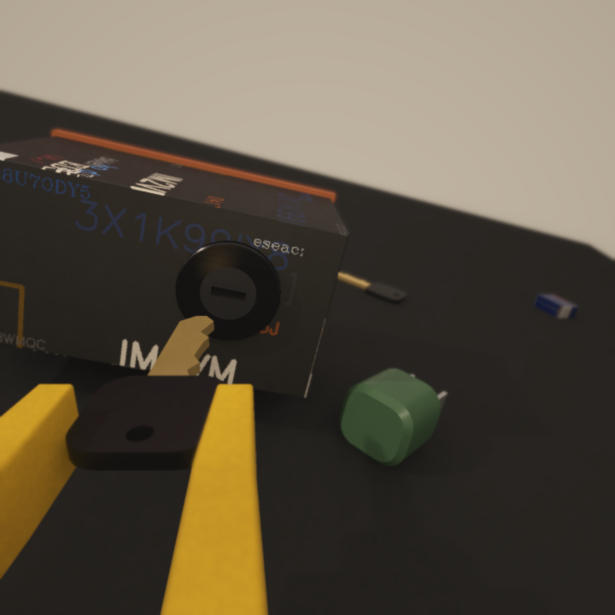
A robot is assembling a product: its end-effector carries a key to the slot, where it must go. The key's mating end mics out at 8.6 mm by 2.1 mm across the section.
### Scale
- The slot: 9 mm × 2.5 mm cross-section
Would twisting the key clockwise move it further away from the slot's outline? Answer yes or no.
No
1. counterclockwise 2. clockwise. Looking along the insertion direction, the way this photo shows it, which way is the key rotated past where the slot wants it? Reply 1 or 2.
1
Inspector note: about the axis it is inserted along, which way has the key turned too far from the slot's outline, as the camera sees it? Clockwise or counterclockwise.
counterclockwise
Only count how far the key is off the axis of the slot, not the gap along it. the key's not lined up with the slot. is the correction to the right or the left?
to the right
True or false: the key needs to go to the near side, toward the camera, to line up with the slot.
True
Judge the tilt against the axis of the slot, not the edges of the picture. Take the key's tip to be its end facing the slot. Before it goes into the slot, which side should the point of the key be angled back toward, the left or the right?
It should be angled back toward the left.
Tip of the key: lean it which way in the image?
Left
